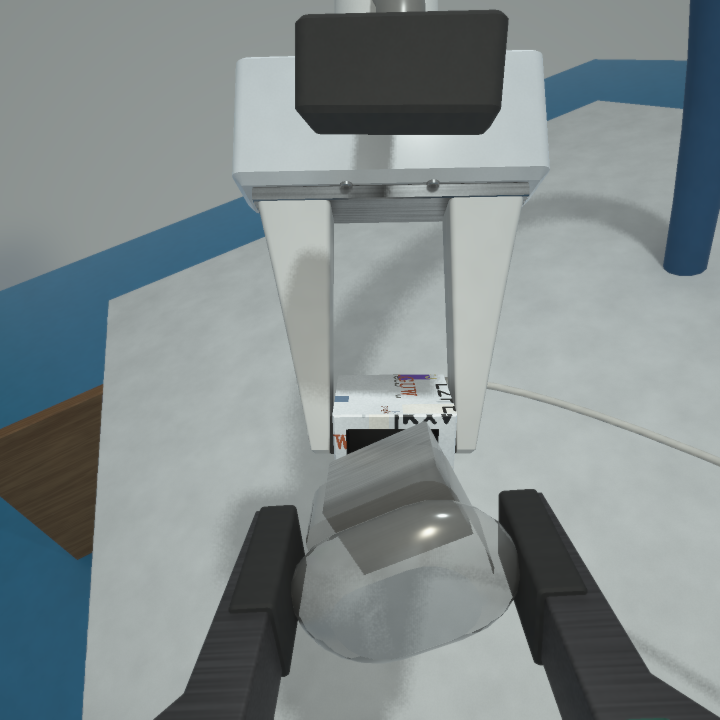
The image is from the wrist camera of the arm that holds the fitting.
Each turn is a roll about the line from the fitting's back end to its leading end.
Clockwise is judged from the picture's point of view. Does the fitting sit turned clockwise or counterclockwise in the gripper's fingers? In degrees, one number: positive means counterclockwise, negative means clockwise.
22
